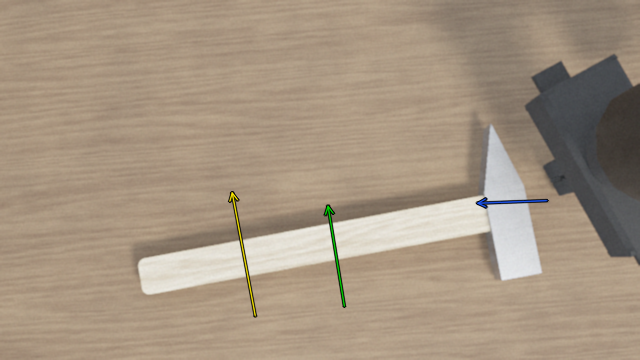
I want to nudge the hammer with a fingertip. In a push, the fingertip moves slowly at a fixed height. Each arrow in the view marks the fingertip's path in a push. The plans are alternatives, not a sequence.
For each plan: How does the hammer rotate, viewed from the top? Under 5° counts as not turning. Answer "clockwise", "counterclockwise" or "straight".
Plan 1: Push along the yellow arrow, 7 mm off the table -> clockwise
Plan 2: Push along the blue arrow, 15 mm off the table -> counterclockwise
